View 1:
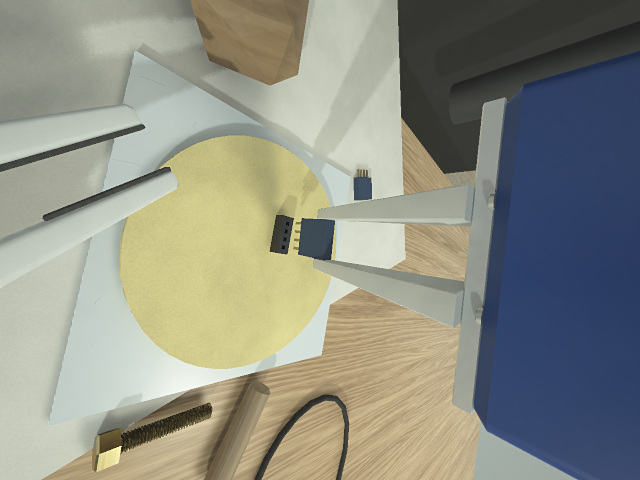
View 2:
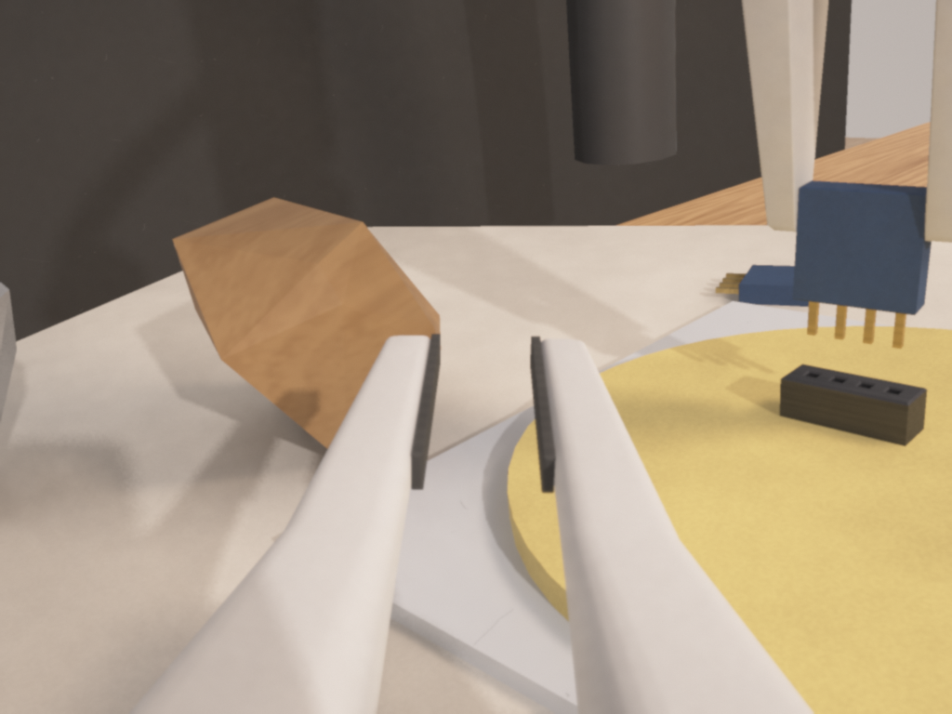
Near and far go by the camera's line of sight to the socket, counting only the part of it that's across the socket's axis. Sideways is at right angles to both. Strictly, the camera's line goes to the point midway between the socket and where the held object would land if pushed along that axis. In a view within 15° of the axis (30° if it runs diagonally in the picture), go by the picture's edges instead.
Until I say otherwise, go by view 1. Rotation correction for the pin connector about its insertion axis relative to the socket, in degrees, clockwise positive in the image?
+7
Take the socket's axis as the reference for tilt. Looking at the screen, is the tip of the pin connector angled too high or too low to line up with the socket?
Too high
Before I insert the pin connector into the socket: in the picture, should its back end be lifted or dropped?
Lifted
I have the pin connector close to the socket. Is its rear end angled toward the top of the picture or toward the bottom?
Bottom
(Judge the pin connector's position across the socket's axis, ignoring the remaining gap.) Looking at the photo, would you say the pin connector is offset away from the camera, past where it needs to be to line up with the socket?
Yes
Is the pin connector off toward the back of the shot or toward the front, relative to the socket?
Toward the back
